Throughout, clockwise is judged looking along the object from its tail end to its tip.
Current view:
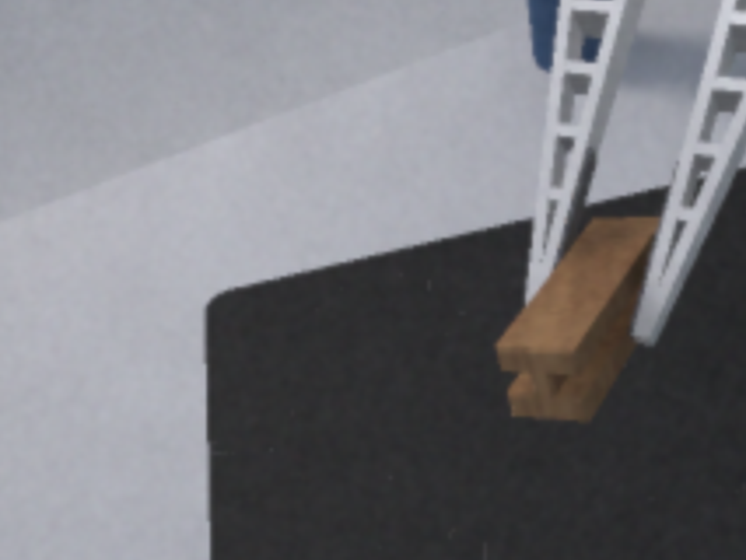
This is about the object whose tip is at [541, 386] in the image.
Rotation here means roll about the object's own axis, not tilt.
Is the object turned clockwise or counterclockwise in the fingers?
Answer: clockwise
